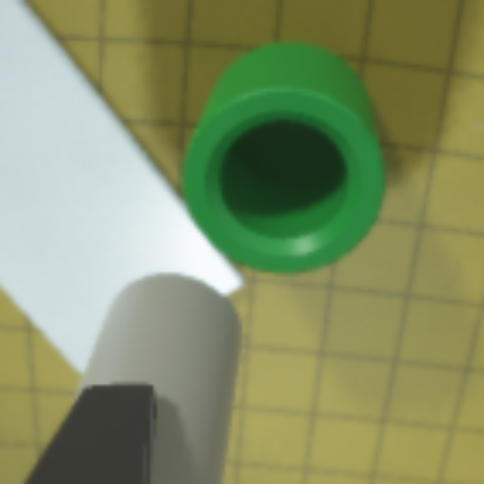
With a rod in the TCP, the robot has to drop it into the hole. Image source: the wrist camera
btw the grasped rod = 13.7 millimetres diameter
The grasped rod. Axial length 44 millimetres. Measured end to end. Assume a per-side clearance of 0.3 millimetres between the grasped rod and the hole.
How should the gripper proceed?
Tilt the rod's tail end 2.6° to the near side, pivoting on its tip. Shift the rod 8 mm right and 11 mm to the near side. Then guide it straight in.
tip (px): x=173, y=333
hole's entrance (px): x=283, y=185
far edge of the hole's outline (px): x=270, y=243
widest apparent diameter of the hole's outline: 132 px
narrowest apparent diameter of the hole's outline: 120 px
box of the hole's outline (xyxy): [217, 123, 348, 244]
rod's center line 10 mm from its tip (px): x=157, y=394
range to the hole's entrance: 10.0 cm
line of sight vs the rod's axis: 33.5°
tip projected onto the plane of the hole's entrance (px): x=193, y=259
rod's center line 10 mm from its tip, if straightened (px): x=158, y=389
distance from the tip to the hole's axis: 14 mm
